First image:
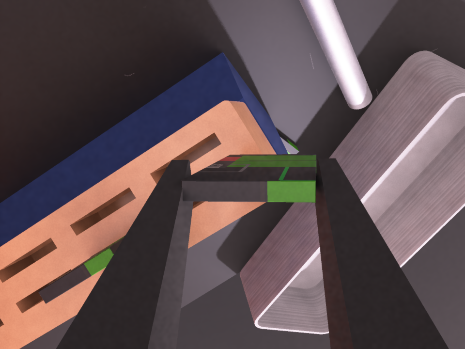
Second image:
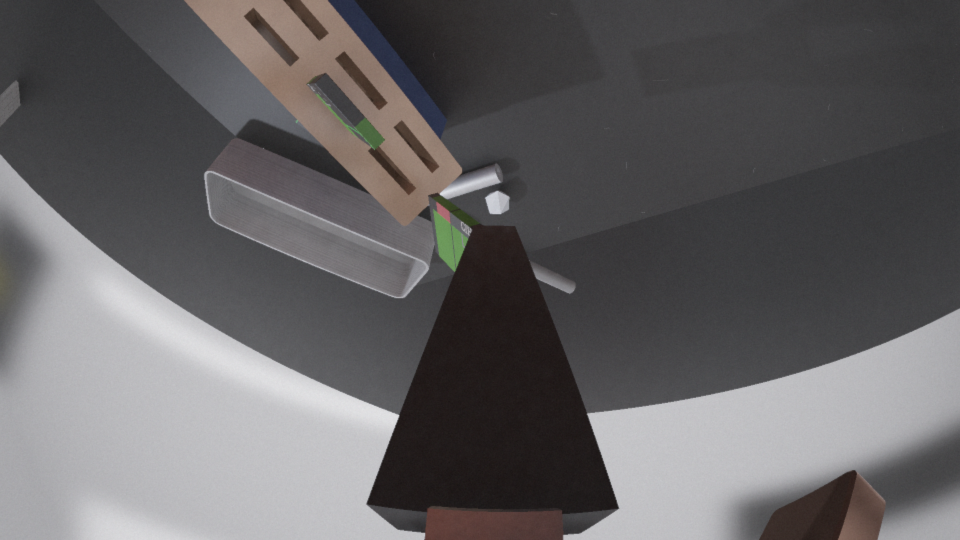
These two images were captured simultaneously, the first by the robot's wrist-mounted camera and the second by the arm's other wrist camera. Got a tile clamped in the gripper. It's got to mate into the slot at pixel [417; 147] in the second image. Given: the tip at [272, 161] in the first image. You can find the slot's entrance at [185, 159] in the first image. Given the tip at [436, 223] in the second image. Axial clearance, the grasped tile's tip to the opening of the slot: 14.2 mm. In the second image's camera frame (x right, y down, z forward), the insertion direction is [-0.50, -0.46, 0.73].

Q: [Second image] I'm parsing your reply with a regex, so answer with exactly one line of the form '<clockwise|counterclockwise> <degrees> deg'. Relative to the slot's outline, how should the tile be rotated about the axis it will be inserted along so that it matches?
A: counterclockwise 31 deg
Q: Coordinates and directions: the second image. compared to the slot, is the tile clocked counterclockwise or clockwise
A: clockwise
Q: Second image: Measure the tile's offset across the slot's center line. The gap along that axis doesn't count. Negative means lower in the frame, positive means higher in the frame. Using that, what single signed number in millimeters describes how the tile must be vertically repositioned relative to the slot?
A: +41.0 mm
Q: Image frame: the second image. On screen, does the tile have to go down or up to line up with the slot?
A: Up
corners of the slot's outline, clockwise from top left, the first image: [149, 173], [214, 132], [221, 143], [156, 184]
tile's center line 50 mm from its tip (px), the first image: [259, 176]
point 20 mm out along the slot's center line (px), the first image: [173, 163]
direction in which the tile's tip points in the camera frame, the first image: [0.16, -0.13, 0.98]
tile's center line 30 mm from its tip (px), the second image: [460, 245]
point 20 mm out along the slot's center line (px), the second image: [431, 154]
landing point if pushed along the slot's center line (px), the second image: [426, 214]
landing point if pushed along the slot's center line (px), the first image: [275, 157]
